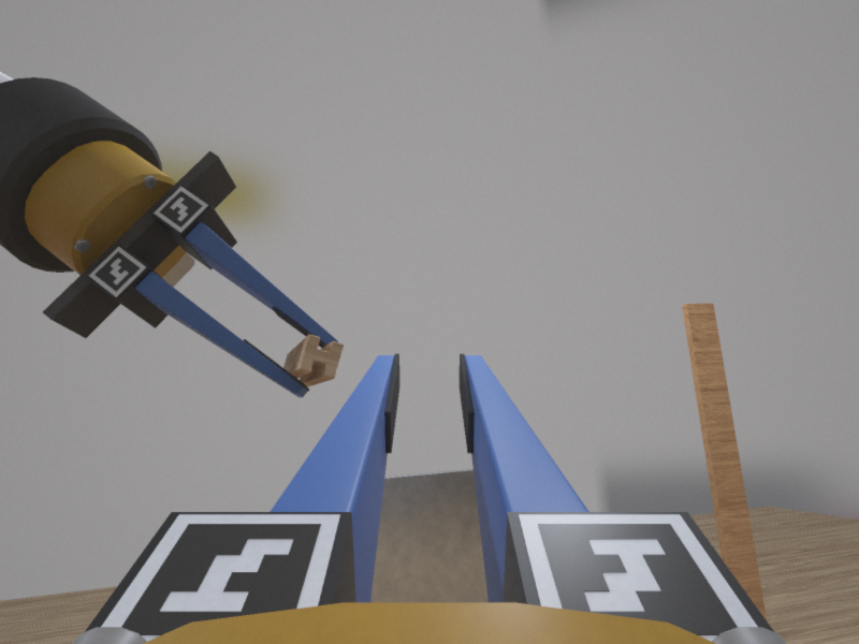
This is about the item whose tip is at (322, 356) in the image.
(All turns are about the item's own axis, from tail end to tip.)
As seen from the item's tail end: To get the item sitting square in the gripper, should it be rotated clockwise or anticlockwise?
Anticlockwise
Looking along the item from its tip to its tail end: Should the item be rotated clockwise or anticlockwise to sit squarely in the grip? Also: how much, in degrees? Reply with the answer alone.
Clockwise, 23°
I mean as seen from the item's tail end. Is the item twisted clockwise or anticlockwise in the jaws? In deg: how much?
Clockwise, 23°
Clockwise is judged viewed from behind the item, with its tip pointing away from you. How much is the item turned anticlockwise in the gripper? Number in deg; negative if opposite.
-23
